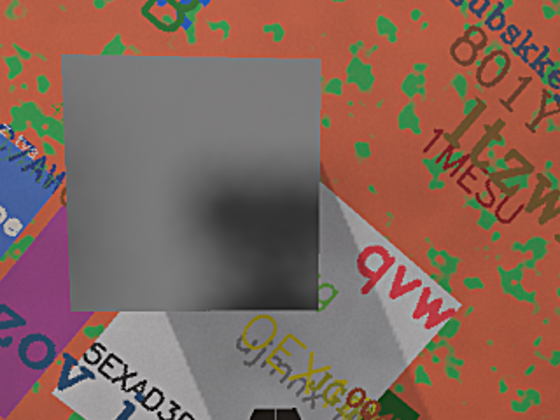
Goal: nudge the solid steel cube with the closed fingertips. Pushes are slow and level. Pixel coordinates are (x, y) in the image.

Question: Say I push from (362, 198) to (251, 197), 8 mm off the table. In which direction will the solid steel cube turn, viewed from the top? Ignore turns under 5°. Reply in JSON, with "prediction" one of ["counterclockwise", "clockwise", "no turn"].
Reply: {"prediction": "no turn"}
